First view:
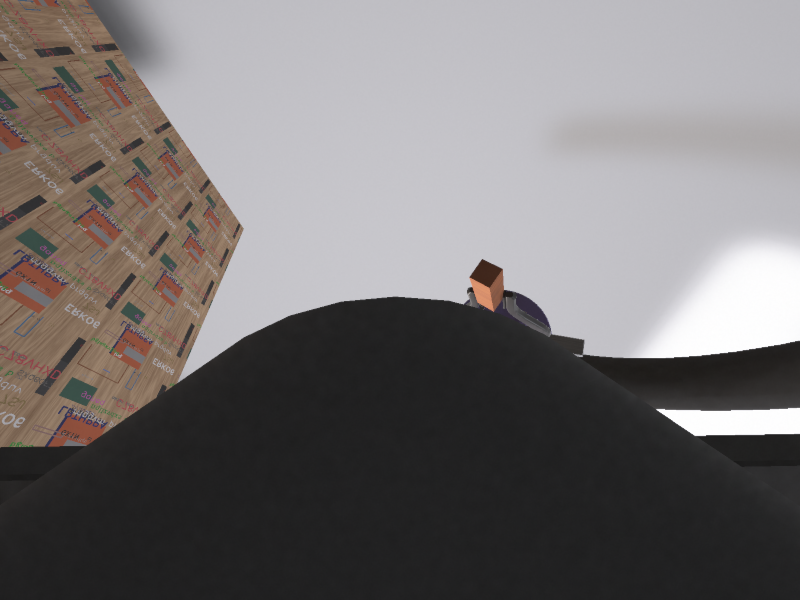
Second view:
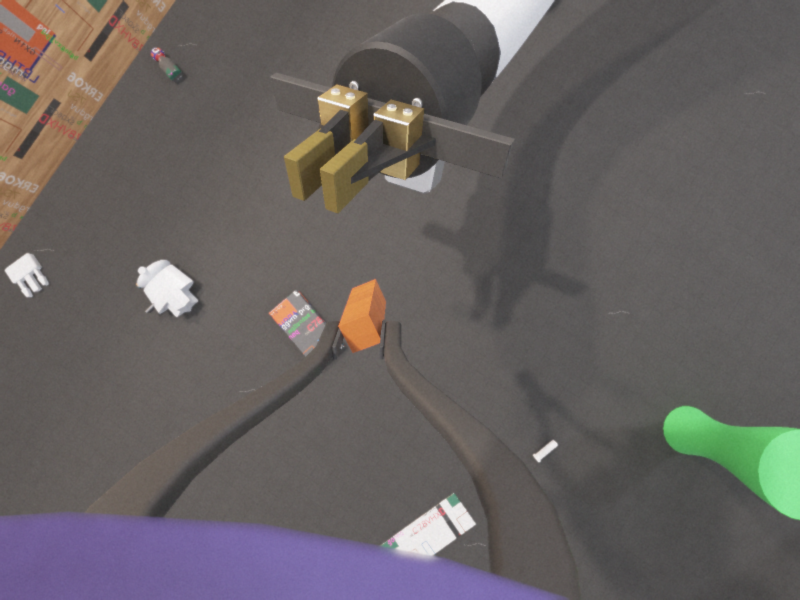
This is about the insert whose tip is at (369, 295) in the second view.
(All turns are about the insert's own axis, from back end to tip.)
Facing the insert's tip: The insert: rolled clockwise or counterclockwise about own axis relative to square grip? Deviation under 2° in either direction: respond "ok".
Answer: clockwise
